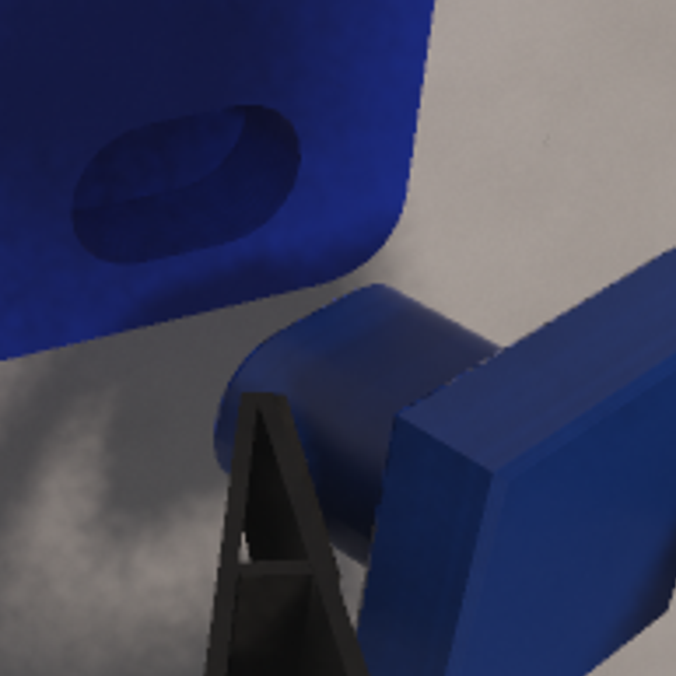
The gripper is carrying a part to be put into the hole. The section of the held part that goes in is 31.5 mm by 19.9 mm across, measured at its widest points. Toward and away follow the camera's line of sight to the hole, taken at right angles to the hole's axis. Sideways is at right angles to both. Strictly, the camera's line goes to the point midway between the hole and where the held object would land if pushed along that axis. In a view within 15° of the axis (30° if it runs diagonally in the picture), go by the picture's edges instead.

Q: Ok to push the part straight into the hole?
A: Not yet. Swing the part's tail end 15° left and 13° to the near side, pivoting on its leading end. Move the part 4.8 mm right and 6.3 mm to the near side. Then guide it straight in.
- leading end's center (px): (303, 375)
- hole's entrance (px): (187, 186)
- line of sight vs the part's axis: 61°
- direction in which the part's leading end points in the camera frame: [-0.62, -0.46, 0.63]
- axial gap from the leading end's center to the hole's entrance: 31.3 mm
